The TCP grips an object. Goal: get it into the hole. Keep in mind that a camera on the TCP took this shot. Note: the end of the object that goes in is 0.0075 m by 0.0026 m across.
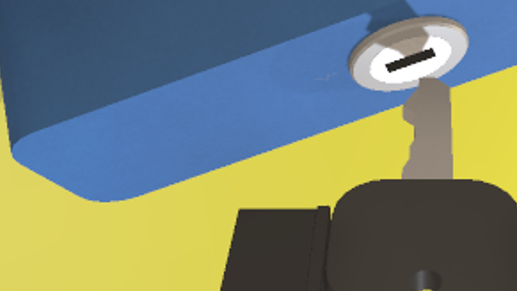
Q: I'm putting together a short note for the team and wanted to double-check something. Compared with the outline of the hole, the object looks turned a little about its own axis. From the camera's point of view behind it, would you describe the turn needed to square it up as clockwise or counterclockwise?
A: Counterclockwise
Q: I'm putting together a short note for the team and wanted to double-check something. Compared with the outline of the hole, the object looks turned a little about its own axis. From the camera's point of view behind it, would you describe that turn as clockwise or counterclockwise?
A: Clockwise
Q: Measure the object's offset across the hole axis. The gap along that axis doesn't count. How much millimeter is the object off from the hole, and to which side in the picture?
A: 1.4 mm to the right
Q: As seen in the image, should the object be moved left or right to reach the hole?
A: Left
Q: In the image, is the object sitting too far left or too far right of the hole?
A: Right
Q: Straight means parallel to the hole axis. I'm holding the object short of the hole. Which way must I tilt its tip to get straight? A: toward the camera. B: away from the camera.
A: A
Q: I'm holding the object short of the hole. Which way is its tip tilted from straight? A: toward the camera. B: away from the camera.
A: B
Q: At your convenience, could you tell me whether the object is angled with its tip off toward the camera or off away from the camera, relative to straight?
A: Away
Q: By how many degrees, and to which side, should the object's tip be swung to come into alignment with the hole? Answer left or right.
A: 10 degrees, left
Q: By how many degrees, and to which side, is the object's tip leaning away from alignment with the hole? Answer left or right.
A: 10 degrees, right
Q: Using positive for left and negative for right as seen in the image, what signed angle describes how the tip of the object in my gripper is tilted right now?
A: -10°
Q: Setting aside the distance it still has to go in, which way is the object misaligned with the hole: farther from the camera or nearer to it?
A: Farther
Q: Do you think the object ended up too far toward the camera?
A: No
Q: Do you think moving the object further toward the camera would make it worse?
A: No
